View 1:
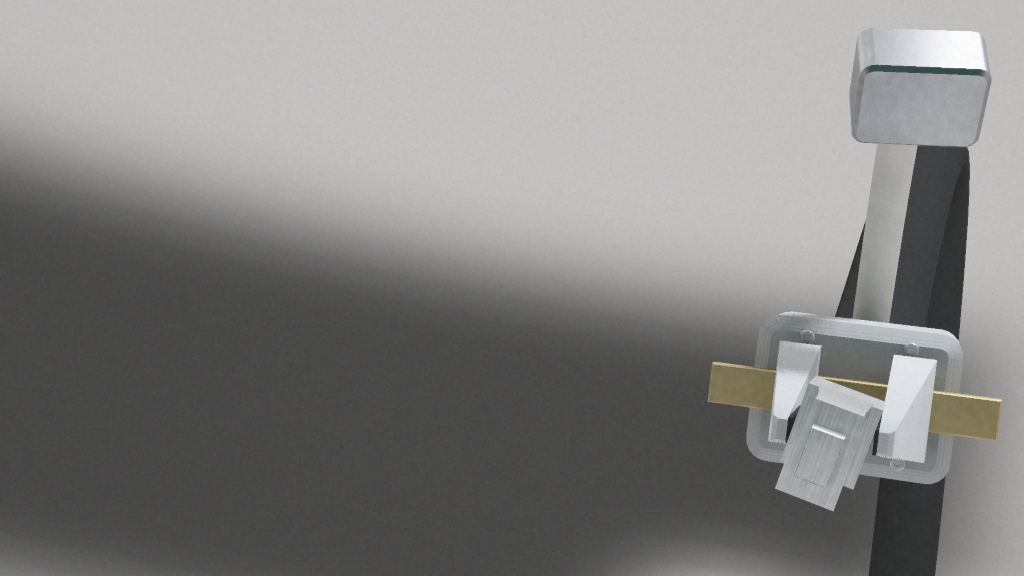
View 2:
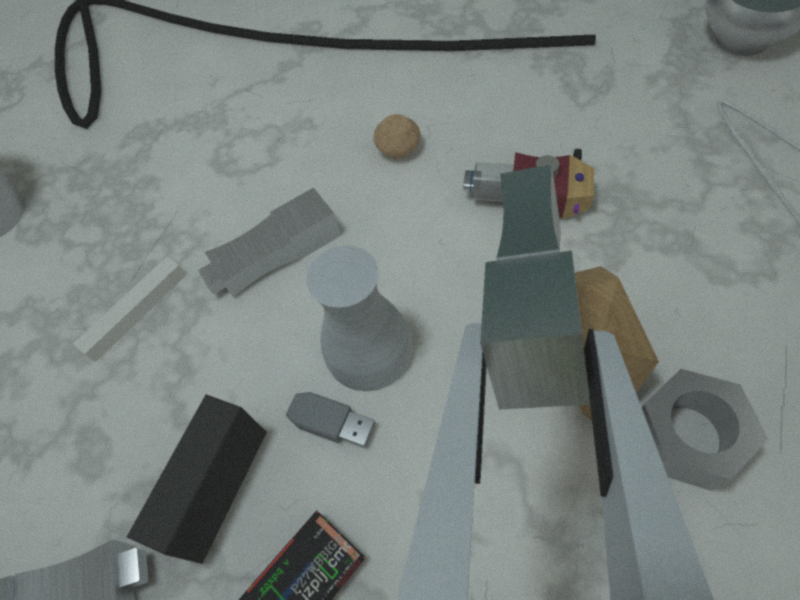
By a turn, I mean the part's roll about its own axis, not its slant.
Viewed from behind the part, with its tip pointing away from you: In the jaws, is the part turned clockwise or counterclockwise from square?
counterclockwise
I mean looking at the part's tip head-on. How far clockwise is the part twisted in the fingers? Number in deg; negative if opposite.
13
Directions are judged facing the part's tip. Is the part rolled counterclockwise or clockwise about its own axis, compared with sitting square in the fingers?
clockwise
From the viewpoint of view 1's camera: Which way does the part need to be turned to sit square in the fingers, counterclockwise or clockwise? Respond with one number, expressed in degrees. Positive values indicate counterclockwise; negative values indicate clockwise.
13
